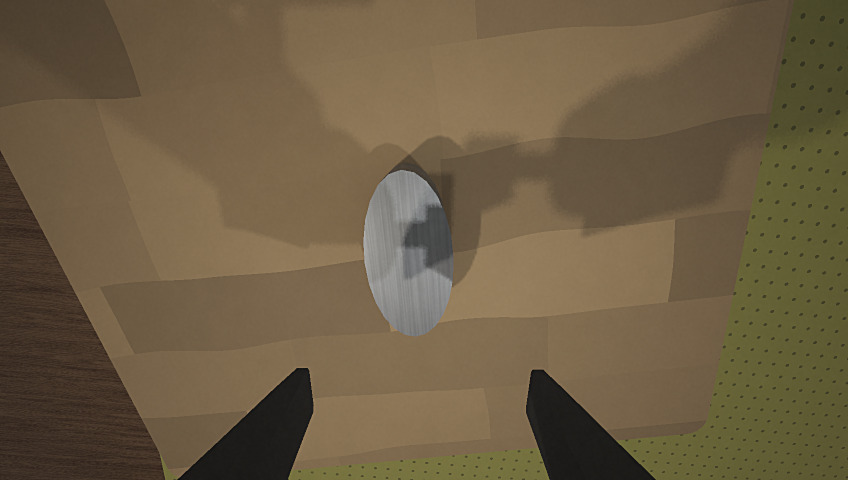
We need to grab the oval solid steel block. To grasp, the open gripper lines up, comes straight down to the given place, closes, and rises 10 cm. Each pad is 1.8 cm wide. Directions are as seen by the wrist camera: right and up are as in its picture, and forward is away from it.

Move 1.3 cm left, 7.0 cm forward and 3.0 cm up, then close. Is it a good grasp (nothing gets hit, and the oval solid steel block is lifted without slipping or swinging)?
Yes.

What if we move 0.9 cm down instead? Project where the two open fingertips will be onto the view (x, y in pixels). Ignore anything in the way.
(311, 416) and (528, 418)

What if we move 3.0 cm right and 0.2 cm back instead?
(403, 391) and (624, 392)
